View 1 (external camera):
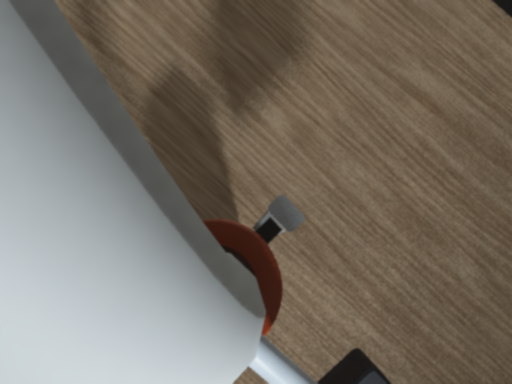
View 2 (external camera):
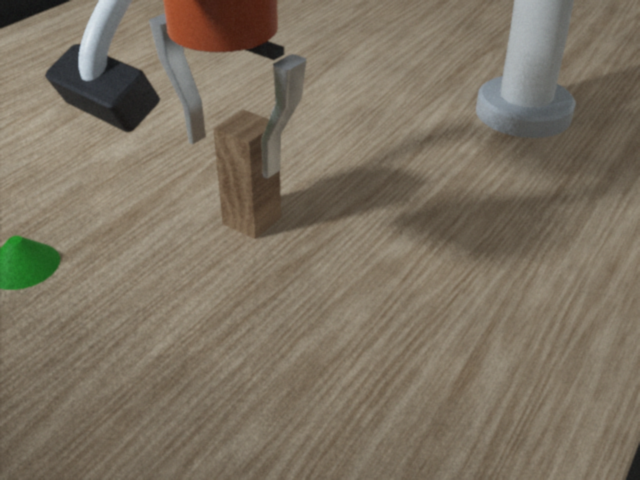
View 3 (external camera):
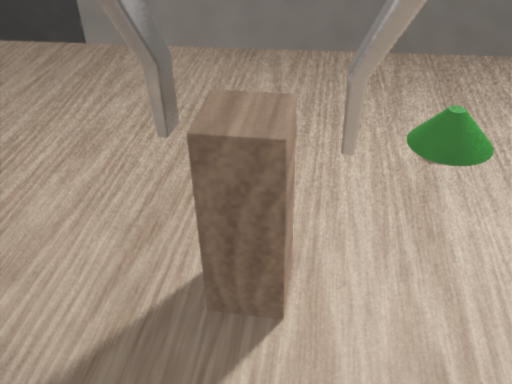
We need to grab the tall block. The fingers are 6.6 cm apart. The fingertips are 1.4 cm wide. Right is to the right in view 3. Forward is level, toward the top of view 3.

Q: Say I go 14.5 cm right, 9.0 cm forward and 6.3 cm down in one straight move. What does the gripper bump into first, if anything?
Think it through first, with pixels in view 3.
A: Path of the gripper's tip: (255, 136) to (499, 147)
Height above the table: 6.7 cm to 0.4 cm
After 16.8 cm, a finger hits the cone at (427, 136).
Answer: The cone
